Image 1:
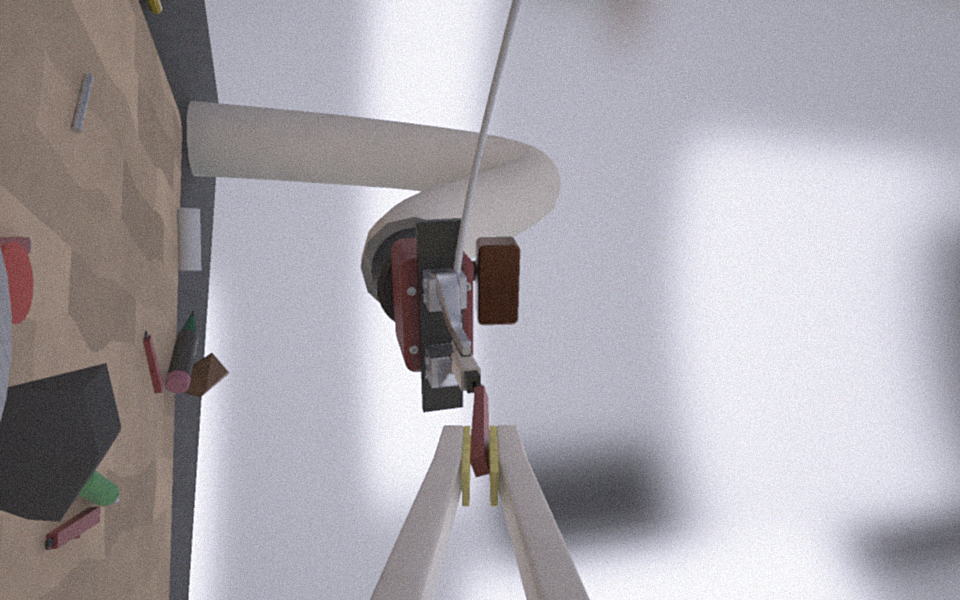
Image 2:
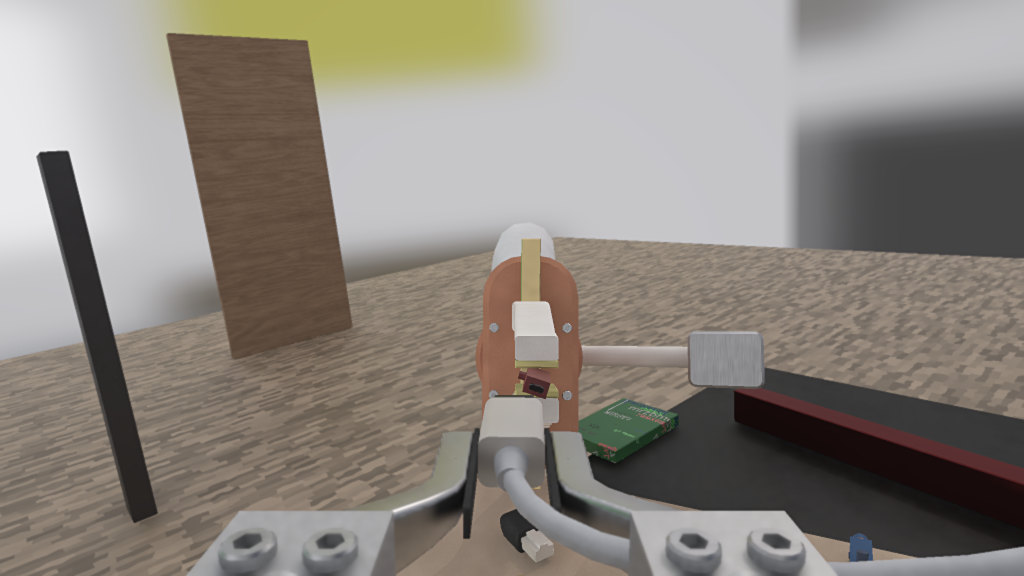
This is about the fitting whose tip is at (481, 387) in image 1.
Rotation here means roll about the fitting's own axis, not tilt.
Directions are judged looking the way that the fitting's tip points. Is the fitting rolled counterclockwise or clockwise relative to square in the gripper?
counterclockwise
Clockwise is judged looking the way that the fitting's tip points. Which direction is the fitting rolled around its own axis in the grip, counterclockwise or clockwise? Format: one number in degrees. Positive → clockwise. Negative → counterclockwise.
-18
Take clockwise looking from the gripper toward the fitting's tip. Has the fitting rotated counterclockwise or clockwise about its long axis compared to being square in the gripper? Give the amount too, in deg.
counterclockwise, 18 degrees
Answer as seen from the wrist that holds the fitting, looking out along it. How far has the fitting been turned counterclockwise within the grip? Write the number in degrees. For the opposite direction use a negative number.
+18
